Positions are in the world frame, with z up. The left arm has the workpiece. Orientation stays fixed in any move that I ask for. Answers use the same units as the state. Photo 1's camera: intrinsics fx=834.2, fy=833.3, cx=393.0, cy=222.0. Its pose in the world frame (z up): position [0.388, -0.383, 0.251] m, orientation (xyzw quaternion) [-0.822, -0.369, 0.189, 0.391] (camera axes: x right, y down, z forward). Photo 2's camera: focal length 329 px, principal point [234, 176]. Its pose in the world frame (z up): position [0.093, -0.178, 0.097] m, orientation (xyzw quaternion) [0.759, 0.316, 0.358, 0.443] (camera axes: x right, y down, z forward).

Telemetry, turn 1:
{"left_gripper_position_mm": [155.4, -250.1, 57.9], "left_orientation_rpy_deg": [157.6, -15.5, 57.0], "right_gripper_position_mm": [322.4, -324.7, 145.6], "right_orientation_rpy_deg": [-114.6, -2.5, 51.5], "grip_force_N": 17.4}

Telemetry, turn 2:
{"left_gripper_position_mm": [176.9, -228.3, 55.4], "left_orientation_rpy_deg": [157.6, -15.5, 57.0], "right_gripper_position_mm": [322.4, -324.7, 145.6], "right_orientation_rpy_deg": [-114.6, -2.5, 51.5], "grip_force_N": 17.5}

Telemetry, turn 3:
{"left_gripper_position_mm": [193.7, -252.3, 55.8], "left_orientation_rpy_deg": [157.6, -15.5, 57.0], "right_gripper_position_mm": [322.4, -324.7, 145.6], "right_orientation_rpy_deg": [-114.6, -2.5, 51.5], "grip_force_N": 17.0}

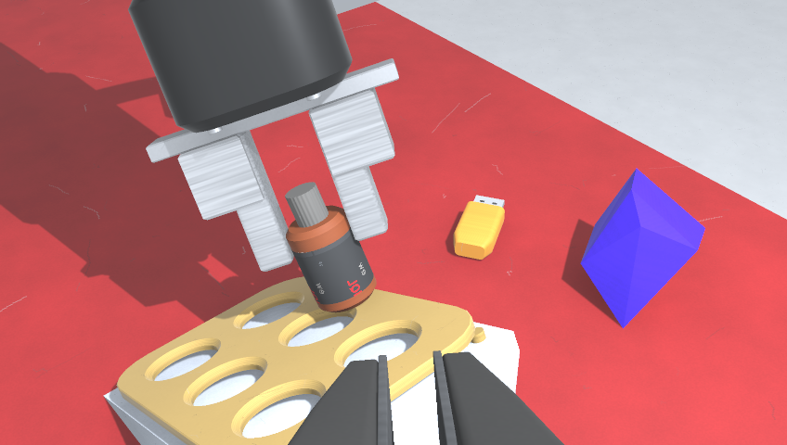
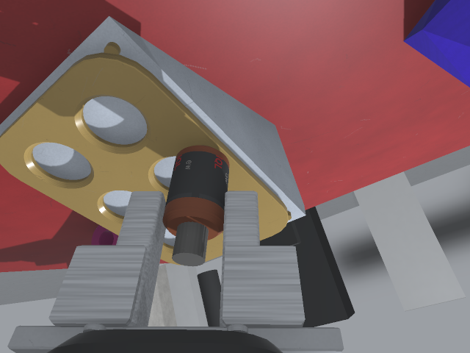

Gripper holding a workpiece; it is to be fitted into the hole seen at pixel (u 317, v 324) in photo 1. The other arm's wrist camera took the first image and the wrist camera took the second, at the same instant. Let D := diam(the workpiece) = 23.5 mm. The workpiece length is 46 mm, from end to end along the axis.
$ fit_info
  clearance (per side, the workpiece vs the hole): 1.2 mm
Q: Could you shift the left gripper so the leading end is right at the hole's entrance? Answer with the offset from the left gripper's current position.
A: [4.0, -17.6, 0.6]
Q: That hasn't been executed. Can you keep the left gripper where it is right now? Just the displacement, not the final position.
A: [0.0, 0.0, 0.0]
